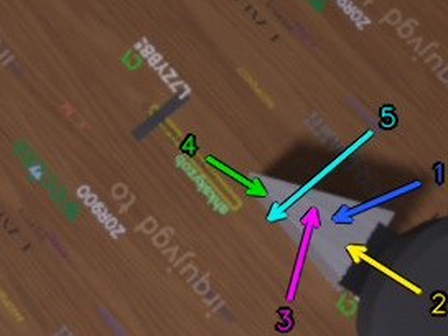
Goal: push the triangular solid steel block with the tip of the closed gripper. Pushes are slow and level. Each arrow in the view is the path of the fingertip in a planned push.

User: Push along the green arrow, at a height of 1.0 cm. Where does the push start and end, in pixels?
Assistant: From (208, 158) to (263, 193)

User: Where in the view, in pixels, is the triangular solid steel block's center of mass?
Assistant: (325, 228)

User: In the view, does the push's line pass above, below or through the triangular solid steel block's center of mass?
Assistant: Through it

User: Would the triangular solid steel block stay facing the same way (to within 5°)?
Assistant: Yes
